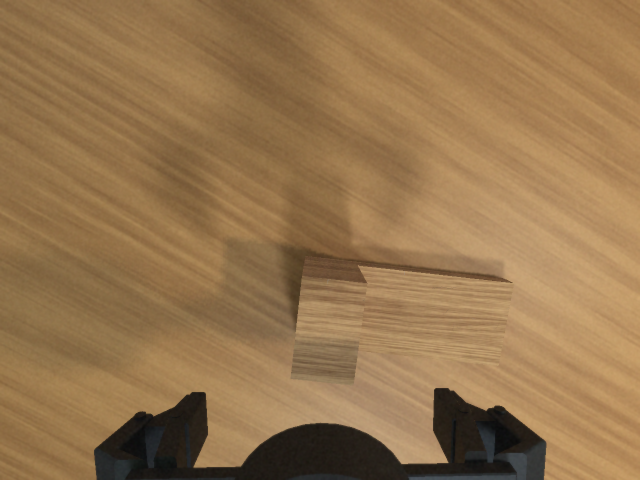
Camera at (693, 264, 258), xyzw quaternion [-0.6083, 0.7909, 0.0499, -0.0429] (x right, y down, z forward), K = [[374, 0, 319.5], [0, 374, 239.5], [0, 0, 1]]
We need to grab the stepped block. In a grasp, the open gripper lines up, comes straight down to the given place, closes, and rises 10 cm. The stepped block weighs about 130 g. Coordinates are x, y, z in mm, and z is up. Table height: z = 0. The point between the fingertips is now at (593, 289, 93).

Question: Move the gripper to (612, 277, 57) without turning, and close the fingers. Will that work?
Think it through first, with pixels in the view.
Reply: Open fingertips: (236, 339) and (427, 336)
Their height above the table: 57 mm
Way in: clear.
The fingers overlap it by 5 mm from their tips.
Width at the pads: 37 mm
Once gripped, the pads press on it about 5° from head-on.
Weight: about 130 g
Center of mass: (369, 313), 28 mm horizontally from the middle of where it's gripped
The pads can hold that.
Answer: Yes
